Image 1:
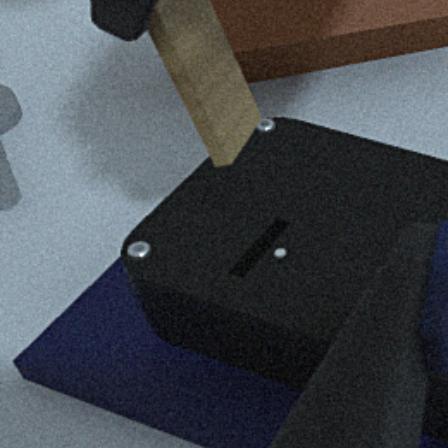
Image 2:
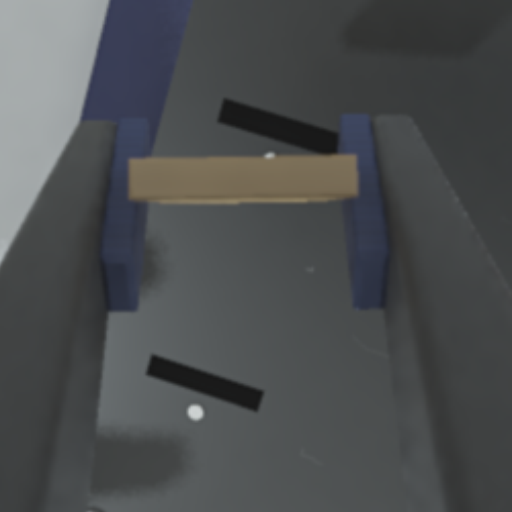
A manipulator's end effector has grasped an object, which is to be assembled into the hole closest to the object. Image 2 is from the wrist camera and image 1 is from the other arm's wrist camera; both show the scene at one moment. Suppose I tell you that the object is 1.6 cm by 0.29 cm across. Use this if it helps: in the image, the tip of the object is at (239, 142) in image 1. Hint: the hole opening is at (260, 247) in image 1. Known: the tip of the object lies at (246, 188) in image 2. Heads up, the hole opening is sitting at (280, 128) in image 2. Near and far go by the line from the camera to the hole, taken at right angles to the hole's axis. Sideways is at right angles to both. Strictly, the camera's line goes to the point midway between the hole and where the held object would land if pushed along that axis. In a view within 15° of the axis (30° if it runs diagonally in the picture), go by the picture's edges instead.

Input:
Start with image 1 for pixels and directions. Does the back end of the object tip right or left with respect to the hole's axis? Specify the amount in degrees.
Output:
Left, 9 degrees
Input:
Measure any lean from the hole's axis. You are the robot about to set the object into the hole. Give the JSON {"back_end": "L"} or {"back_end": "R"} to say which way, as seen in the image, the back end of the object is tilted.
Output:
{"back_end": "L"}
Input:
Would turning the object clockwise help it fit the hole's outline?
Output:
Yes.
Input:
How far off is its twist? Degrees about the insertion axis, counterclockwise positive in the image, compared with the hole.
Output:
+18
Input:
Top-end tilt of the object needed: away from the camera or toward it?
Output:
The top end needs tilting 14° toward the camera.
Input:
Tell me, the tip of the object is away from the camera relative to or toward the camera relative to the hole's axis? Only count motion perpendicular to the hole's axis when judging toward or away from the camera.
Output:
Toward
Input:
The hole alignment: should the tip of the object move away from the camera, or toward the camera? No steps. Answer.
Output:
Away
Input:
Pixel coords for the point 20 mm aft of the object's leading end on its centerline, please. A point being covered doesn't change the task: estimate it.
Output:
(187, 31)
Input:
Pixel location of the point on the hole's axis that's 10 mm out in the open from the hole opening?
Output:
(249, 208)
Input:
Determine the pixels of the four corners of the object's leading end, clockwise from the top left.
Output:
(247, 121), (262, 118), (231, 165), (215, 167)
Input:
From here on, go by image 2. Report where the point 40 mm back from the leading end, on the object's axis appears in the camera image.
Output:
(242, 178)
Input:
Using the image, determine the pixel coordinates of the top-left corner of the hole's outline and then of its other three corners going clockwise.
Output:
(223, 97), (346, 134), (338, 159), (216, 122)
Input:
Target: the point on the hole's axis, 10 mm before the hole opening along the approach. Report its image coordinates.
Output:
(271, 143)
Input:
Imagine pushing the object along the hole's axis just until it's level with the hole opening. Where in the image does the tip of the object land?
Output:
(275, 143)
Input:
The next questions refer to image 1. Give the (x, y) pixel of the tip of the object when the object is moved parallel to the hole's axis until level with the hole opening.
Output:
(269, 250)
